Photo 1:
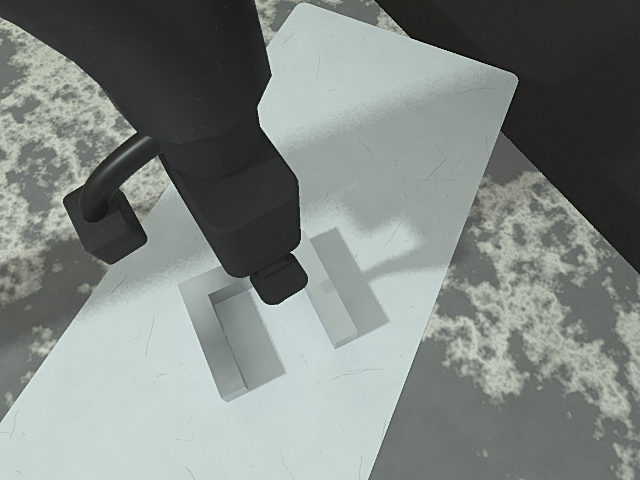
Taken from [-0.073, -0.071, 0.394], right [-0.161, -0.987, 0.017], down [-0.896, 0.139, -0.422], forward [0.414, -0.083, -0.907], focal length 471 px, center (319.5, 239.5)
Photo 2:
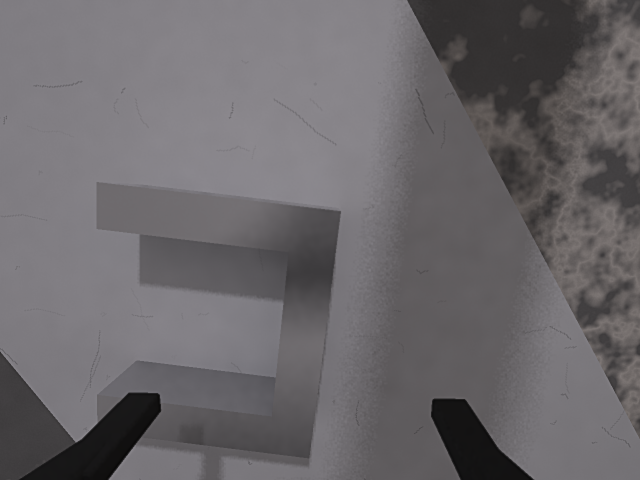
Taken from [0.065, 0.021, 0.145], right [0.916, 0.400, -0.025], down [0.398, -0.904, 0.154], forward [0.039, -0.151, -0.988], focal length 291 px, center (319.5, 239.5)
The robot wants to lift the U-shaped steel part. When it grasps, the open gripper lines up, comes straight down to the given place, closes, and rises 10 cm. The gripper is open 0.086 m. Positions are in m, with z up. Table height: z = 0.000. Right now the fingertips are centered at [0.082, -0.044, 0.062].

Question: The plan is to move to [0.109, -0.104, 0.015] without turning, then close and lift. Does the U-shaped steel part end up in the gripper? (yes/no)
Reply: no

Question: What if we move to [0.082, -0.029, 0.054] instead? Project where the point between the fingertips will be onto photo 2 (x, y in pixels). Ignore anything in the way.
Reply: [314, 351]

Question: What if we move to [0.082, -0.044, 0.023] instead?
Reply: [304, 343]

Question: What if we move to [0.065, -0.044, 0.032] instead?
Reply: [265, 338]
